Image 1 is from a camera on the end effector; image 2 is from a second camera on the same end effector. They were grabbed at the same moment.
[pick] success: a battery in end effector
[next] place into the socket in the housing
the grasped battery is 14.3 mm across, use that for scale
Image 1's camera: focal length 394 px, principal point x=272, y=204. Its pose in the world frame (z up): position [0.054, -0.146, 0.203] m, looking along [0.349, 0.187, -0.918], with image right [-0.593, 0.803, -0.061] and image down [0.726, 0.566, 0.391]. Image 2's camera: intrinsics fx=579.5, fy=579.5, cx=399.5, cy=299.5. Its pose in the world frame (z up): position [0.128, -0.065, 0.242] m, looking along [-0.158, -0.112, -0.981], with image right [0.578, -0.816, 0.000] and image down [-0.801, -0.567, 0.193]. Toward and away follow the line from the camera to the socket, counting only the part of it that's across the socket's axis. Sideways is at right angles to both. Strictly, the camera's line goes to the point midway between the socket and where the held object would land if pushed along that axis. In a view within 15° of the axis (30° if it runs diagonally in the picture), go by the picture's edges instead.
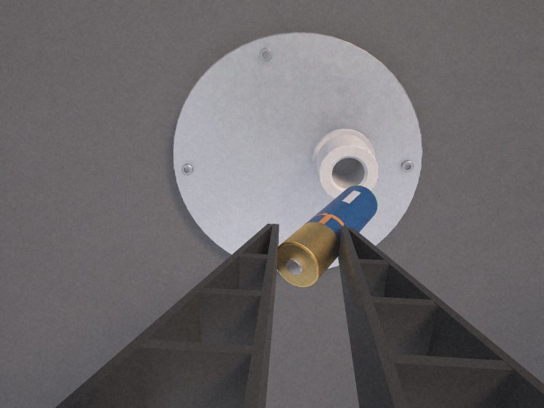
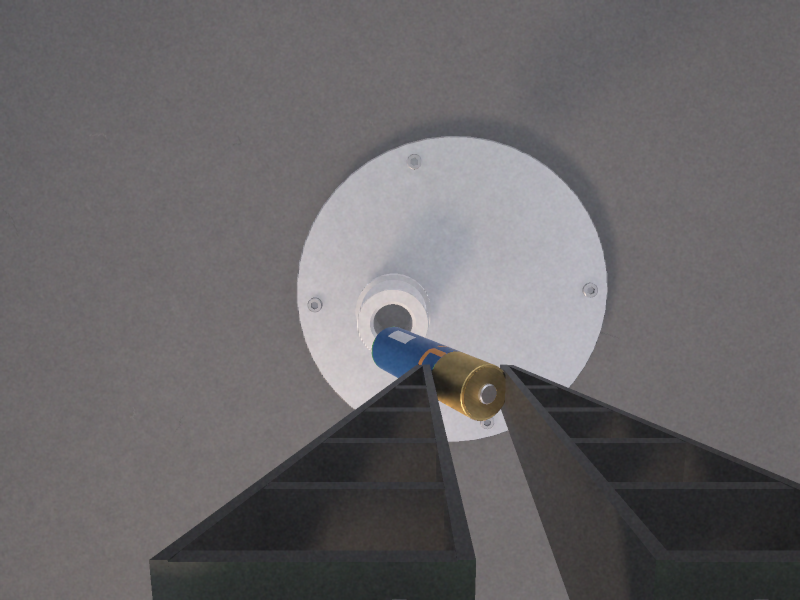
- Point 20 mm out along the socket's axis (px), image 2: x=392, y=337
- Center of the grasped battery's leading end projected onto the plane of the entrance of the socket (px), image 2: x=392, y=323
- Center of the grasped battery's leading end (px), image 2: x=391, y=348
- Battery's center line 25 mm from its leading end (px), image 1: x=332, y=229
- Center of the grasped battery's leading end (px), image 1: x=359, y=203

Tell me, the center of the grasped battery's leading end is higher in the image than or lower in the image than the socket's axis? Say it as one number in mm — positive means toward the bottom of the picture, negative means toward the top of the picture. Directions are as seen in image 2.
-0.1
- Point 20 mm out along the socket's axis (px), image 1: x=354, y=190
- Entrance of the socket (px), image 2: x=392, y=324
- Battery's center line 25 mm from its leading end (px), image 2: x=432, y=367

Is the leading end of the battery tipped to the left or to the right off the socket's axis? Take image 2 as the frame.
Left

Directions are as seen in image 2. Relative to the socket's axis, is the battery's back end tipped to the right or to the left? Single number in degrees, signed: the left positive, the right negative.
-28
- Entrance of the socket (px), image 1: x=348, y=174
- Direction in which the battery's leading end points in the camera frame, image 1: [0.53, -0.35, 0.78]
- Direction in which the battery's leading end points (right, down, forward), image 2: [-0.47, -0.14, 0.87]
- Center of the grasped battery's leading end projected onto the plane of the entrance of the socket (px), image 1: x=348, y=174

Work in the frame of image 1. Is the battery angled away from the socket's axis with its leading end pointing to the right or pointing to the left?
Right

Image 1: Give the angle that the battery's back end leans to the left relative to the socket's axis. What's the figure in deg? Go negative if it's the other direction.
26
